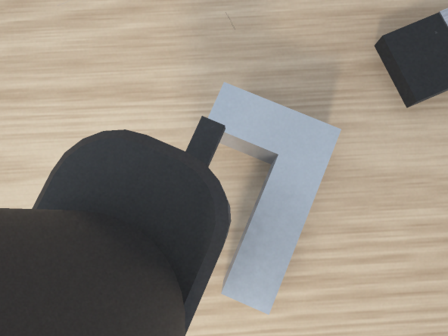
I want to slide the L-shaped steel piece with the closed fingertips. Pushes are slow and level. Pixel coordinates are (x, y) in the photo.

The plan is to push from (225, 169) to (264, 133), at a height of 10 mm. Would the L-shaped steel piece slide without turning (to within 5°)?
No
